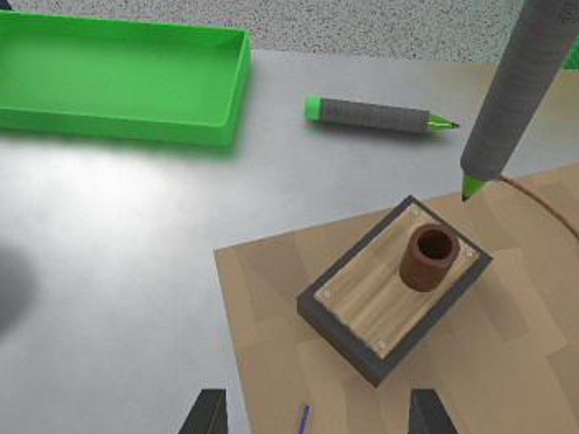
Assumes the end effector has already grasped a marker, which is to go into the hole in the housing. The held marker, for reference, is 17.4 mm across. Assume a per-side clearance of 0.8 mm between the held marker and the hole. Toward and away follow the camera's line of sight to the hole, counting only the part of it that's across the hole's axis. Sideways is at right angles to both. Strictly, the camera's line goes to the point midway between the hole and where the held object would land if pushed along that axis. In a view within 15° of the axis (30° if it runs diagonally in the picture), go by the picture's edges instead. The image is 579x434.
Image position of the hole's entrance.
(435, 244)
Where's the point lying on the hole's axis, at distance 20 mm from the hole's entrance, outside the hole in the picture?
(444, 225)
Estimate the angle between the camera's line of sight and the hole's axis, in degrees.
32
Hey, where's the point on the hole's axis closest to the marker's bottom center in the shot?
(456, 202)
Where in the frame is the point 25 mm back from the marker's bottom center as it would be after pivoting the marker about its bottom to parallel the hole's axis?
(482, 166)
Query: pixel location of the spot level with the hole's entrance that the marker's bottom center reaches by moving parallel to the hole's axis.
(441, 242)
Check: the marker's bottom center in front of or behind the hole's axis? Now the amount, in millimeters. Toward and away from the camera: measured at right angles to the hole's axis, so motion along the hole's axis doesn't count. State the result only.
2 mm behind
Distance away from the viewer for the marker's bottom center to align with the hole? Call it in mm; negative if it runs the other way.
-2
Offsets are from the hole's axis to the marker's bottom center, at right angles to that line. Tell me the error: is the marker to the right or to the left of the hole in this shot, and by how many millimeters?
To the right, 2 millimeters
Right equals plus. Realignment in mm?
-2 mm
